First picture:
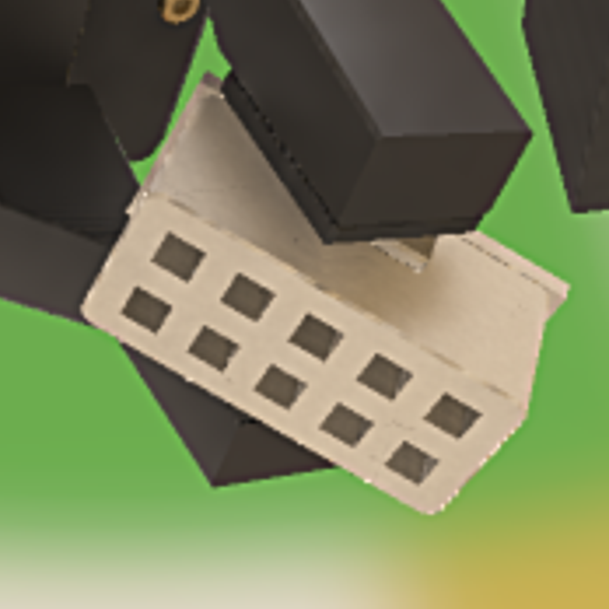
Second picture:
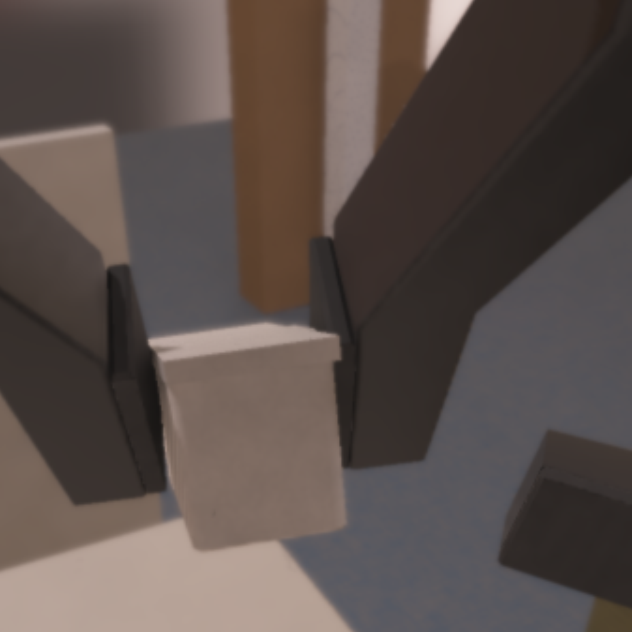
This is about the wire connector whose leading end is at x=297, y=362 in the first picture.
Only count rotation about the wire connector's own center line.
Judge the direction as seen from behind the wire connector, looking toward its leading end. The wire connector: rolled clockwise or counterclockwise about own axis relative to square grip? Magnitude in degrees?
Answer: 7.5 deg counterclockwise
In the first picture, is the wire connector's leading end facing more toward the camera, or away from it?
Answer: Toward
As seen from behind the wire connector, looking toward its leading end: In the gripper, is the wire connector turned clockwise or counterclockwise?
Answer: Counterclockwise
